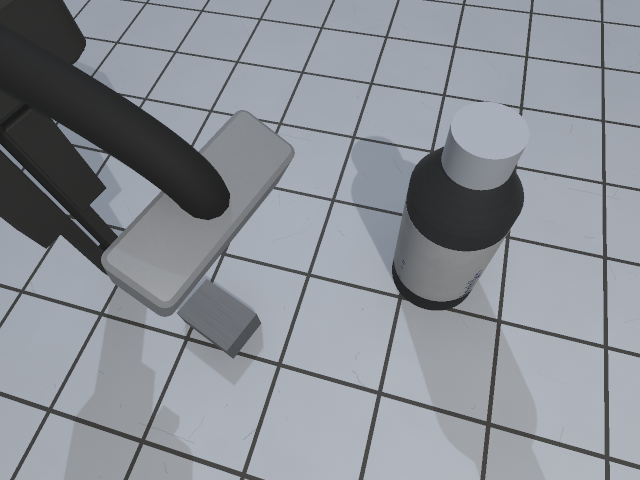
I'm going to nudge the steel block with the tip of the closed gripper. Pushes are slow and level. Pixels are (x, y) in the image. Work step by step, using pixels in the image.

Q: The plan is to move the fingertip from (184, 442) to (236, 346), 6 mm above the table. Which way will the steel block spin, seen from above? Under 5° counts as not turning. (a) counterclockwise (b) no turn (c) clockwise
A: Center of mass: (219, 318)
Looking along the push, its line passes 16 mm right of the center of mass.
Pushing on the right turns it counterclockwise.
Answer: a
